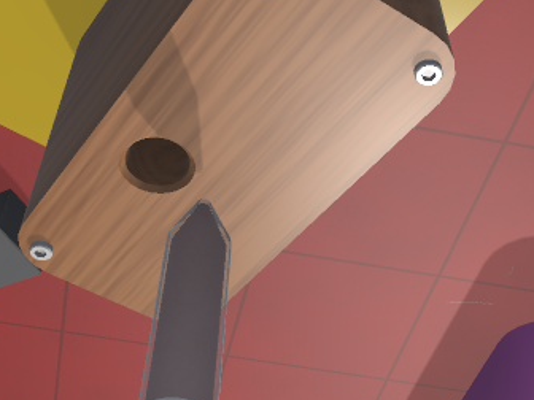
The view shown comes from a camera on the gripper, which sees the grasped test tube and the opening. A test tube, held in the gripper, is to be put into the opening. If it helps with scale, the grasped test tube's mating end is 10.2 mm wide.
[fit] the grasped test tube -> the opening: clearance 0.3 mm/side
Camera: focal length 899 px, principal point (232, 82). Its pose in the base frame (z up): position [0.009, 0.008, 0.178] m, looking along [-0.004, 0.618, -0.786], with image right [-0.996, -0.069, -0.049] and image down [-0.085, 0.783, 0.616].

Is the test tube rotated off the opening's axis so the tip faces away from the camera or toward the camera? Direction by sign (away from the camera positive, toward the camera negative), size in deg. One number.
5
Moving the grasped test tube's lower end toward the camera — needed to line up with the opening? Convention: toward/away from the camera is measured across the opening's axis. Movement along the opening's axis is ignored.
Yes
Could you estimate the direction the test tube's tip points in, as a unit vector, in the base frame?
[-0.01, 0.09, -1.00]
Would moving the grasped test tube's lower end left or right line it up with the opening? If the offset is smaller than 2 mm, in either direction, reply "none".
Left
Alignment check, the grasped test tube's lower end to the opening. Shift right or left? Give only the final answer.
Left
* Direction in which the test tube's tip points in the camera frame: [0.06, -0.54, 0.84]
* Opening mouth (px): (156, 165)
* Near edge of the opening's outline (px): (159, 141)
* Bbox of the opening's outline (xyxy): [124, 141, 189, 189]
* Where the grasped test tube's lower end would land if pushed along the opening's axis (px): (205, 190)
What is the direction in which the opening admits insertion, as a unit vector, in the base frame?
[0.00, 0.00, -1.00]
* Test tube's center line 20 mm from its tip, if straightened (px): (193, 303)
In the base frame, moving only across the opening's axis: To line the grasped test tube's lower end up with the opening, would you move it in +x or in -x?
+x
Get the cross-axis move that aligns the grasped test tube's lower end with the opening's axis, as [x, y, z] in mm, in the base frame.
[8.2, -4.6, 0.0]
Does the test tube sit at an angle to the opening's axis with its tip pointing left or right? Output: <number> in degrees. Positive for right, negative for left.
1
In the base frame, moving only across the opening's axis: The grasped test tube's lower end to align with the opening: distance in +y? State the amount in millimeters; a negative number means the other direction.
-4.6
